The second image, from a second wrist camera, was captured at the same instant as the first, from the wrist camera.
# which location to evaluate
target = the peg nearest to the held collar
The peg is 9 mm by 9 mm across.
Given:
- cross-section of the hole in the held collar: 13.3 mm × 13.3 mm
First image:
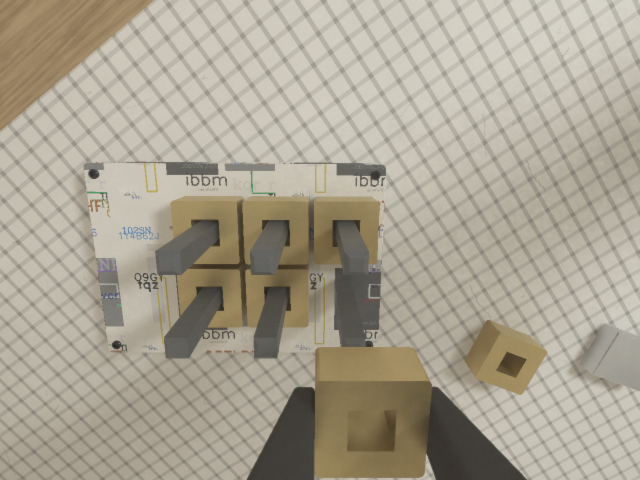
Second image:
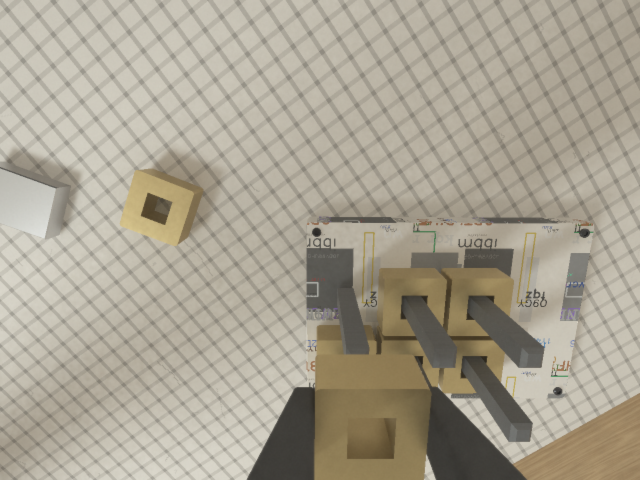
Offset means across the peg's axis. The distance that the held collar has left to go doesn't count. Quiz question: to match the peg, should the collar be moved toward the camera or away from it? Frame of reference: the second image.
Away from it

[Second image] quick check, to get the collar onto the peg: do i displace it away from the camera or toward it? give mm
away from the camera, 0.9 mm
